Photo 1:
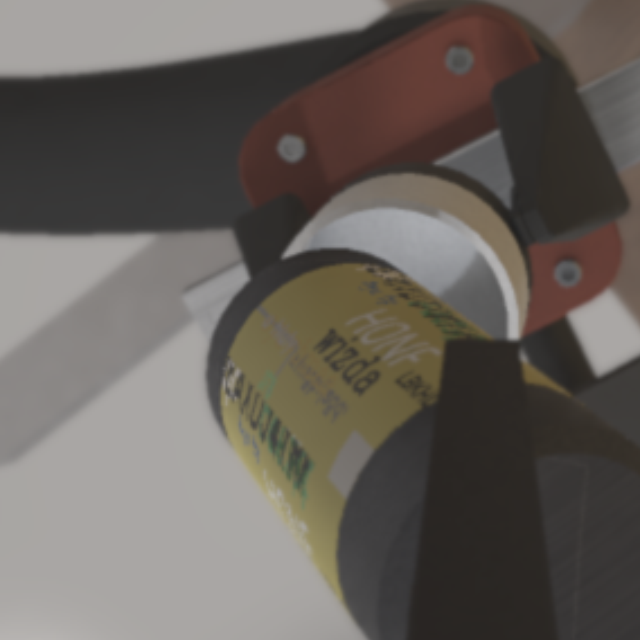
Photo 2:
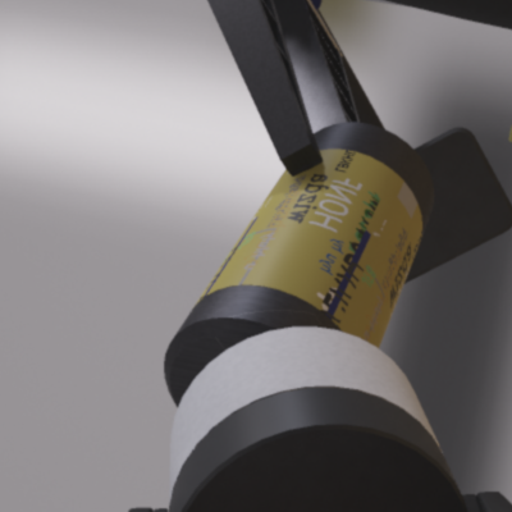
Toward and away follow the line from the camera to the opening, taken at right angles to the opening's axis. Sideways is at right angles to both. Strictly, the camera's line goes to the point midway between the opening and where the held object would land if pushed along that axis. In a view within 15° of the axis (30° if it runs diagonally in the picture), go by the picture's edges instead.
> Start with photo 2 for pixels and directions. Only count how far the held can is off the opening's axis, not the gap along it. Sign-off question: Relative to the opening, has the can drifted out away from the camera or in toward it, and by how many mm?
Out away from the camera, 2.2 mm
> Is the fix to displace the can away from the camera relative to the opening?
No
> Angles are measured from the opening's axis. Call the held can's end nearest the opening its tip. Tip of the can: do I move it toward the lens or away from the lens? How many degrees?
Toward the lens, 13°
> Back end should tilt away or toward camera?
away
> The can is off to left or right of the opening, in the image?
Left
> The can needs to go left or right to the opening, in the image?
Right
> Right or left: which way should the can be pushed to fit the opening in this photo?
It should be pushed to the right.
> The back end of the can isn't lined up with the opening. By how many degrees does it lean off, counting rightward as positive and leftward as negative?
+27°
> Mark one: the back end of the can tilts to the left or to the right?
right
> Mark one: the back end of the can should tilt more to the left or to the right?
left
